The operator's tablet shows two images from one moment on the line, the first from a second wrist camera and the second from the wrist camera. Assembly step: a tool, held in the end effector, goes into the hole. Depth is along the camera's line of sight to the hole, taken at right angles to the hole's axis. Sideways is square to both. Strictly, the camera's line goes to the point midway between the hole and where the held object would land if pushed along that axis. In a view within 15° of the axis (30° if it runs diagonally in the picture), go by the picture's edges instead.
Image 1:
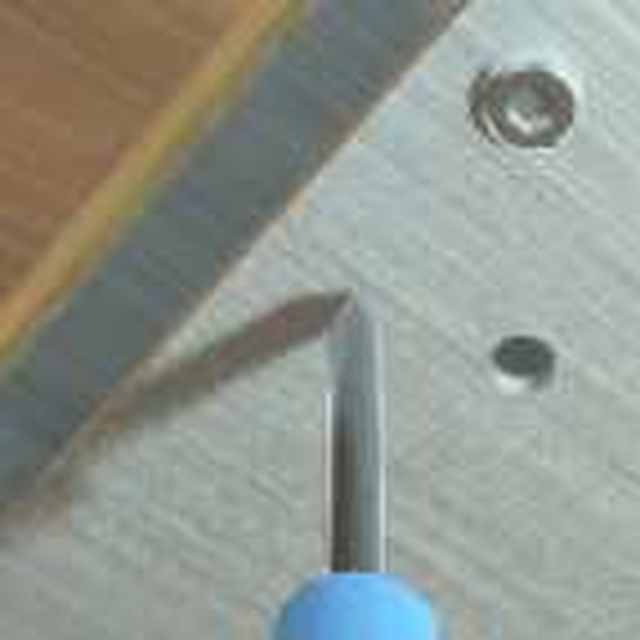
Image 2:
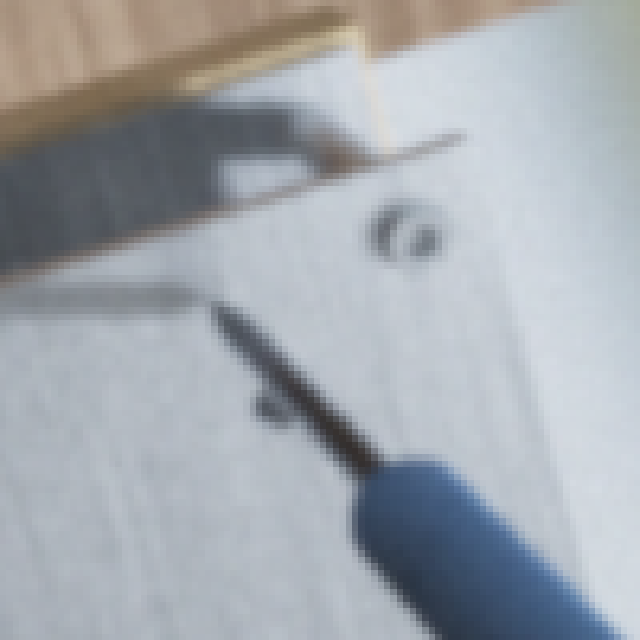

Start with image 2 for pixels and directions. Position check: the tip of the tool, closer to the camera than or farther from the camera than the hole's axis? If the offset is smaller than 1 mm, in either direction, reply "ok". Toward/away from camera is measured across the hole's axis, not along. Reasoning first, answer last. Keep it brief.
Image 2: tip at (211, 301), hole at (278, 408)
Image 1: tip at (355, 294), hole at (521, 365)
Let g be the gap along the axis, d the offset away from image 2's camera, and s the offset to the right in image 2
s ≈ 1.0 mm
In image 2 it looks -8.2 mm out along the axis: 0.56 g + 0.83 d = -8.2
In image 1 it looks -8.9 mm across the axis (right is positive): 0.92 d + 0.39 s = -8.9
Solving: g = 0.3 mm, d = -10.1 mm
=> Closer

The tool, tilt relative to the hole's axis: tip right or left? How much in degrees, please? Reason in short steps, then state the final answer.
Tip at (211, 301)
30 mm back along its center line: (412, 517)
If it were straight, that would be at (388, 524)
The difference has a component of 23.2 px right
At about 17.28 px/mm, that's 23.2 / 17.28 = 1.3 mm
Its rear end leans asin(1.3 / 30) = 2° that way, so its tip points left
=> 2 degrees left
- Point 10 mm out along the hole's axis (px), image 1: (523, 475)
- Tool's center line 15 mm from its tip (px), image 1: (355, 454)
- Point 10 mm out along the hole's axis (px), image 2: (333, 479)
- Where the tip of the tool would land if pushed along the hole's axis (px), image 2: (210, 300)
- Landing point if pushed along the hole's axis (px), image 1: (355, 293)

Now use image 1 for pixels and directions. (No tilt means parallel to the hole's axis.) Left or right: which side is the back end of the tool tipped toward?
Right

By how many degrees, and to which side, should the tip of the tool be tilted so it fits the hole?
2° to the right
